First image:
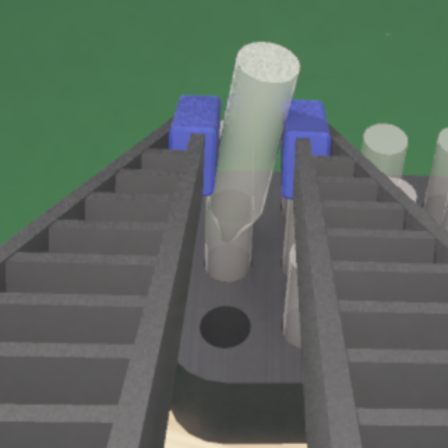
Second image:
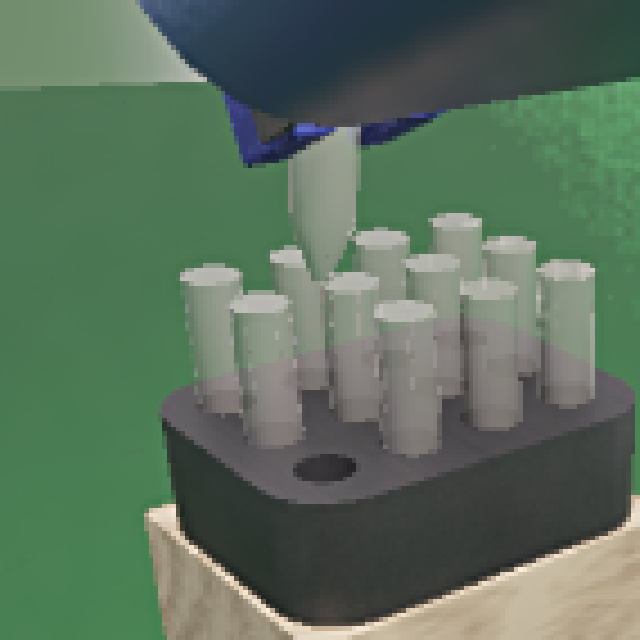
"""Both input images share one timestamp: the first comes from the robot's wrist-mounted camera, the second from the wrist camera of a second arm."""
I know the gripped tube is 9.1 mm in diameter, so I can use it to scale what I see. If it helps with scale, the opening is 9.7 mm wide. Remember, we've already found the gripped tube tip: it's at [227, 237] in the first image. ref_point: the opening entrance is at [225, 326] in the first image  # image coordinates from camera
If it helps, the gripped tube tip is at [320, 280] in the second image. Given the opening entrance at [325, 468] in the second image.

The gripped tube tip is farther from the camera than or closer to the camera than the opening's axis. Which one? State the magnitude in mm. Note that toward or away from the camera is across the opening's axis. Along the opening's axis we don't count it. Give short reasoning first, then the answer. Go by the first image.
The first image: tip at [227, 237], opening at [225, 326]
The second image: tip at [320, 280], opening at [325, 468]
Let g be the gap along the axis, d the offset away from the first image's camera, and s the offset to the right in the first image
s ≈ -0.1 mm
In the first image it looks 14.5 mm out along the axis: 0.59 g + 0.81 d = 14.5
In the second image it looks 25.5 mm out along the axis: 0.9 g + 0.38 d + 0.21 s = 25.5
Solving: g = 30.0 mm, d = -4.0 mm
So: 4.0 mm closer
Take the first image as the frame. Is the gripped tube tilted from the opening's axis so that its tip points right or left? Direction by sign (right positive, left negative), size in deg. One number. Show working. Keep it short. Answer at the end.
Tip at [227, 237]
30 mm back along its center line: [258, 104]
If it were straight, that would be at [231, 102]
The difference has a component of 27.2 px right
At about 6.78 px/mm, that's 27.2 / 6.78 = 4.0 mm
Its rear end leans asin(4.0 / 30) = 8° that way, so its tip points left
So: -8
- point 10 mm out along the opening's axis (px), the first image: [226, 293]
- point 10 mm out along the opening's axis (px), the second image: [319, 406]
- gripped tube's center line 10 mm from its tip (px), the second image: [322, 206]
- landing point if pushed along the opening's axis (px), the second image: [337, 477]
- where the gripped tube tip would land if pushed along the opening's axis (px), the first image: [224, 343]
